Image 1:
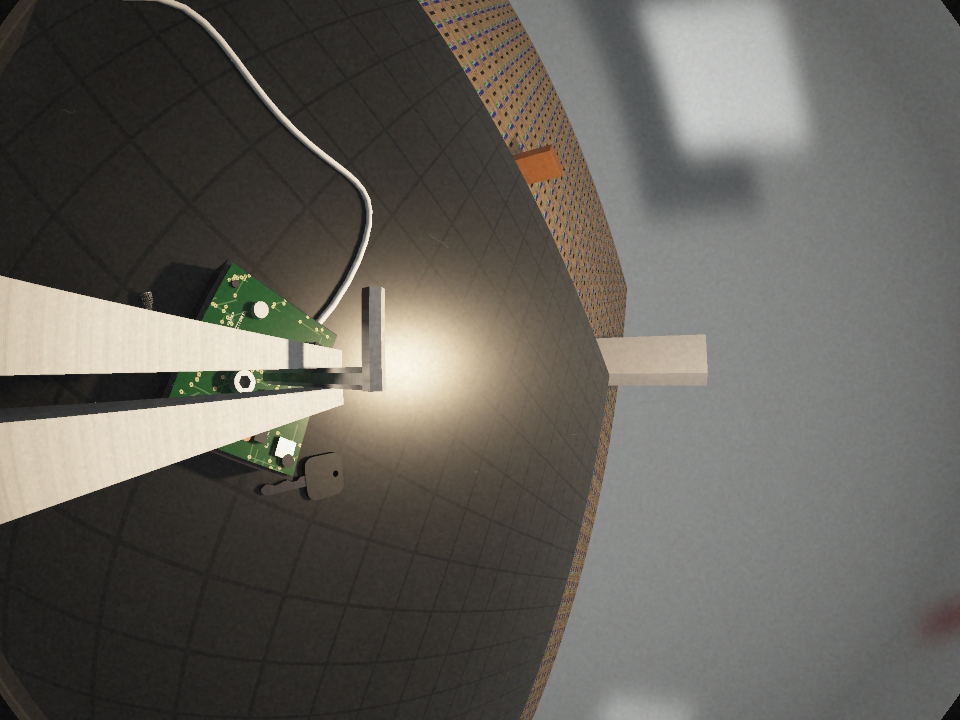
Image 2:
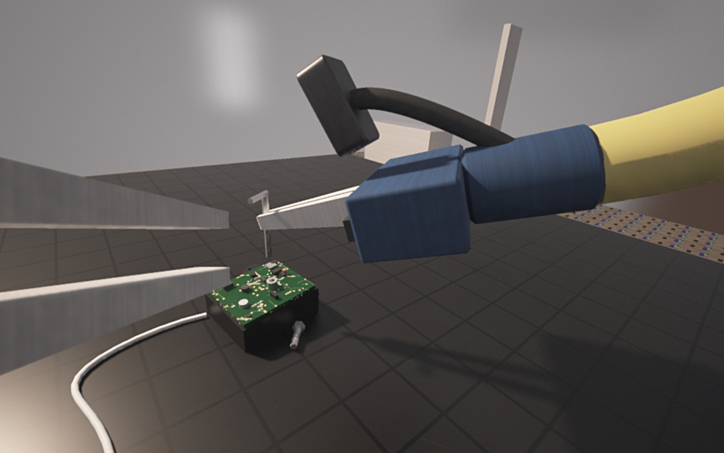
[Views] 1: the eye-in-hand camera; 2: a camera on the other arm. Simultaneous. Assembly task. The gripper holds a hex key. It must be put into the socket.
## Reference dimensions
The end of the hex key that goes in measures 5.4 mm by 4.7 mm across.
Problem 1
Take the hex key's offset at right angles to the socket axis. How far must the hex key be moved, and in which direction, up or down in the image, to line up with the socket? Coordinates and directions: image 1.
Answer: 0.7 mm down
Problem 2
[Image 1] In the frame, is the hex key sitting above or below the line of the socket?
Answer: Above
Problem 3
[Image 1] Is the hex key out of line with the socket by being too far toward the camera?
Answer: Yes
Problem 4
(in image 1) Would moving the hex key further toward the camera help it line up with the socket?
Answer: No
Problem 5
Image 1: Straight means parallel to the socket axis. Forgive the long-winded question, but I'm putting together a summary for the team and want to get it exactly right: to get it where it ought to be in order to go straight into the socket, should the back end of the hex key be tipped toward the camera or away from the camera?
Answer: Away
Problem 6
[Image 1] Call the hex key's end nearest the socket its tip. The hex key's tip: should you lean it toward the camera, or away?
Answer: toward
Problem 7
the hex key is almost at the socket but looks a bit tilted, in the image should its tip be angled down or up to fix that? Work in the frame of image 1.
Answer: its tip should be angled down.
